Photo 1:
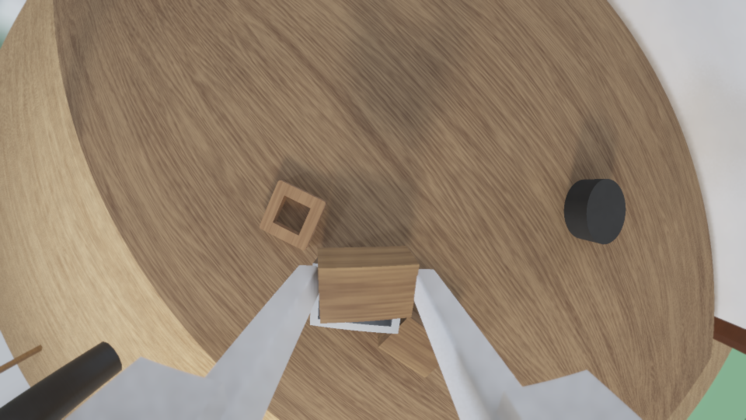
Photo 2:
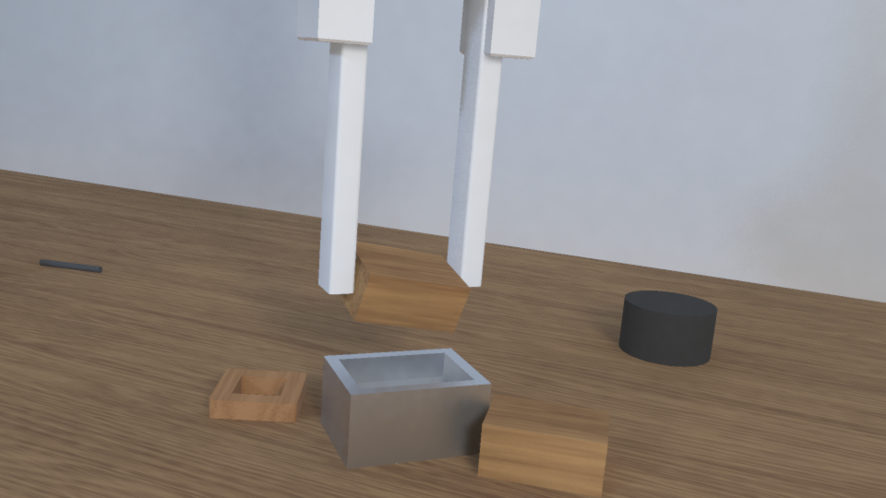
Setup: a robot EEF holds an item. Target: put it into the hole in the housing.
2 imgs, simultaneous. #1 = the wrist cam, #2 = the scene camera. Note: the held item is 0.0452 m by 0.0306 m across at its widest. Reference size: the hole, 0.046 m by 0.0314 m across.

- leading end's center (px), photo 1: (361, 273)
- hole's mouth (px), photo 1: (356, 300)
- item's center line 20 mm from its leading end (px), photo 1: (368, 295)
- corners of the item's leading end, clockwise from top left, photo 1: (317, 247), (406, 245), (400, 294), (319, 299)
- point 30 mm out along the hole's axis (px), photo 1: (354, 322)
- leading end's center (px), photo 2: (392, 308)
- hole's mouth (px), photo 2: (405, 369)
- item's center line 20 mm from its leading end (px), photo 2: (408, 265)
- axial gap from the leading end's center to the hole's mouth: 18.3 mm
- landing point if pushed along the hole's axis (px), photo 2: (390, 349)
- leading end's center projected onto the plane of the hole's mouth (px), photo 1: (362, 264)

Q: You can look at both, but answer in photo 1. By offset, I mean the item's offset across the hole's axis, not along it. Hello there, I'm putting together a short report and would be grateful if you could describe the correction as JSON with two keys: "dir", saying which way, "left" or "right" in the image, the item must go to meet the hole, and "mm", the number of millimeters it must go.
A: {"dir": "left", "mm": 1.3}

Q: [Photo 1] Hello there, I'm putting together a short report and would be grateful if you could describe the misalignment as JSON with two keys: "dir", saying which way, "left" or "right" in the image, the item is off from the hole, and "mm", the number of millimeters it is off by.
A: {"dir": "right", "mm": 1.3}

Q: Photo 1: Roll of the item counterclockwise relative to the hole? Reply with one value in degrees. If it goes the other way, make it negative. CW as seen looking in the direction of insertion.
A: 4

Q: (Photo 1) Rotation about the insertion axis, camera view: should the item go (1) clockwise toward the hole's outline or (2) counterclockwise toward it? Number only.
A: 1

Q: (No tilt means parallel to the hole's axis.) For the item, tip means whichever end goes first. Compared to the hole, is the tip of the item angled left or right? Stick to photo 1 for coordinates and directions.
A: Left.

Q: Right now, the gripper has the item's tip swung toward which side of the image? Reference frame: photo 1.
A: Left

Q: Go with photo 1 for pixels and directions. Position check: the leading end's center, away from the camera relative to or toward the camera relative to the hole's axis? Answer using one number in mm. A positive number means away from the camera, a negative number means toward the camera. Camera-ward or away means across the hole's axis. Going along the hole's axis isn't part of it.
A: -23.2

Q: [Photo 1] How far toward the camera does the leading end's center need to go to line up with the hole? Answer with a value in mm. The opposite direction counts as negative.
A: -23.2

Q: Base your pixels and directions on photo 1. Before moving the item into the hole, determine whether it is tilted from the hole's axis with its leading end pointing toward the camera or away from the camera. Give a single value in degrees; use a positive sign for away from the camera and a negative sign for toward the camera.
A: -13

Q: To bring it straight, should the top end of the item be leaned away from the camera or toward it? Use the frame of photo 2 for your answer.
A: Lean it 8 degrees away from the camera.
